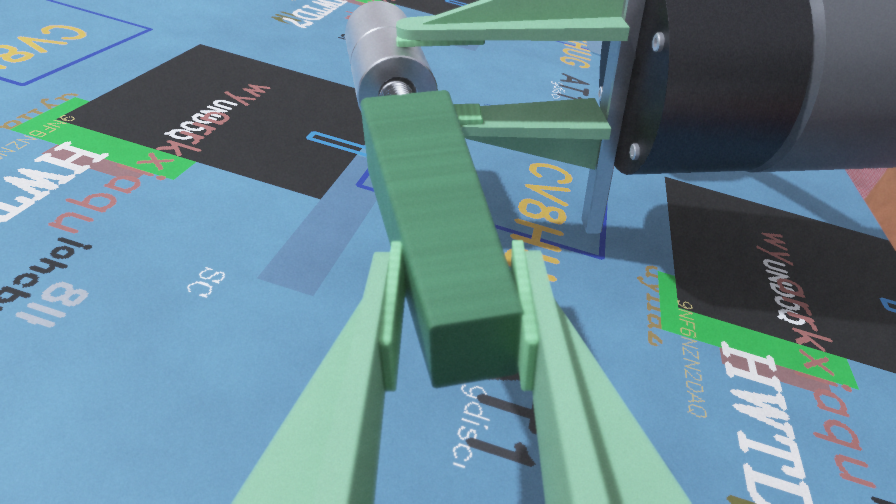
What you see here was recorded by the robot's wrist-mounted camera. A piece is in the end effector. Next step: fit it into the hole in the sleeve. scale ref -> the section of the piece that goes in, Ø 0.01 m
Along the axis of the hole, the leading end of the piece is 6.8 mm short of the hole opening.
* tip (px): [395, 96]
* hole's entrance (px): [398, 95]
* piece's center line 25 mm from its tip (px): [409, 138]
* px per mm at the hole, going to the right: 3.3
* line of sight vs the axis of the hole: 25°
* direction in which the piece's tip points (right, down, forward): [-0.20, -0.62, 0.75]
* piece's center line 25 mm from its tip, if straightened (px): [409, 138]
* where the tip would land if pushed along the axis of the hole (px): [392, 86]
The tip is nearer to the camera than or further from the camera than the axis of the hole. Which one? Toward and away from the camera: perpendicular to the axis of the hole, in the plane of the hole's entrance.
nearer
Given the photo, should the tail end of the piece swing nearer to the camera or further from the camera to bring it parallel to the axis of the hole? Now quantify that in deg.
0°
